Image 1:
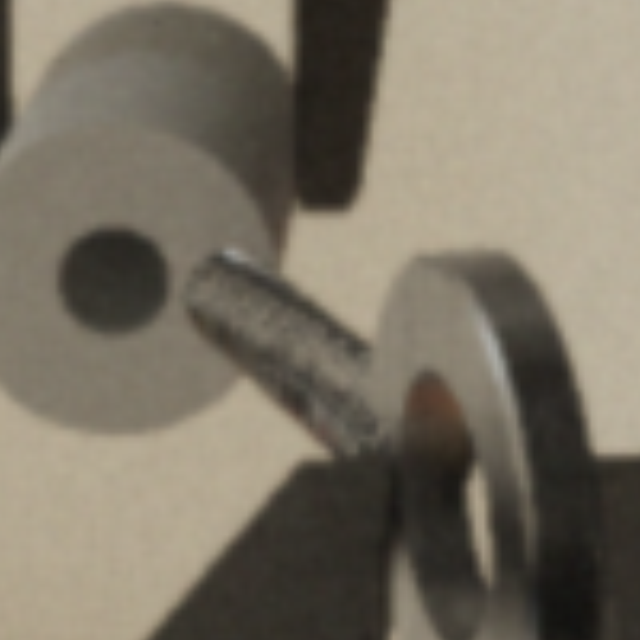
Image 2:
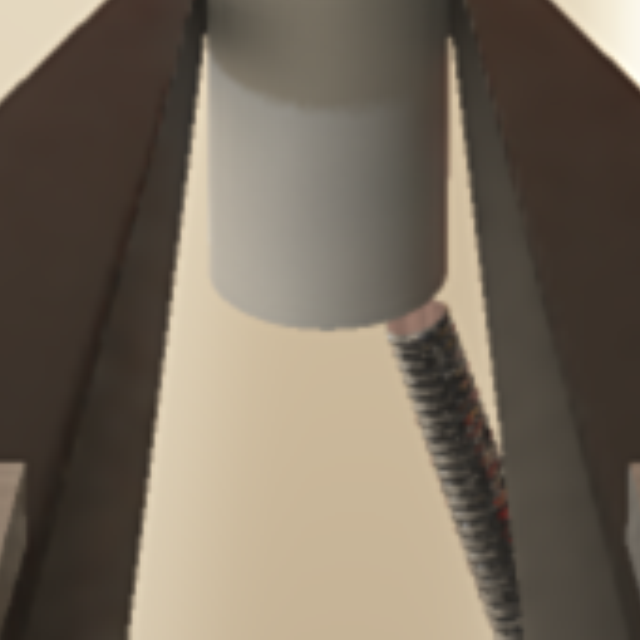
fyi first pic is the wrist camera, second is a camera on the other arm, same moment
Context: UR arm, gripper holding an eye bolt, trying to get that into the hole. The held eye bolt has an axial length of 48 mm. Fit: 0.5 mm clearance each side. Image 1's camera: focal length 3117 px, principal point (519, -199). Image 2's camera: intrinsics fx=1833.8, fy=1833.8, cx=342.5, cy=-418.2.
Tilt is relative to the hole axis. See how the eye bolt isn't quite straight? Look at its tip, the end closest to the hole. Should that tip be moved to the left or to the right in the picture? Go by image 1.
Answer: Right
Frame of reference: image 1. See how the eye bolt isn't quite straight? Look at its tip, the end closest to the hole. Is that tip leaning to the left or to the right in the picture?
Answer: Left
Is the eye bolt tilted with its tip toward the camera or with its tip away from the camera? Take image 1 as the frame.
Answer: It's tilted 11° with its tip away from the camera.
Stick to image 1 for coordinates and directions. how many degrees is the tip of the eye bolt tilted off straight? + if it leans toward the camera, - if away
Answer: -11°
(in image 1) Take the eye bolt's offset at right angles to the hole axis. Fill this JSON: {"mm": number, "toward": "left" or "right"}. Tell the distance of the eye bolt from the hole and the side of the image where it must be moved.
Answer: {"mm": 5.8, "toward": "left"}
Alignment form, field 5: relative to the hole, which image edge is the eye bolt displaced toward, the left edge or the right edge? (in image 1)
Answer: Right edge
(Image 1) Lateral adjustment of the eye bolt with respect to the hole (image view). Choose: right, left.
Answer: Left
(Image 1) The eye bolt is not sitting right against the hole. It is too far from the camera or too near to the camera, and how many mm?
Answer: Too near to the camera, by 2.3 mm.
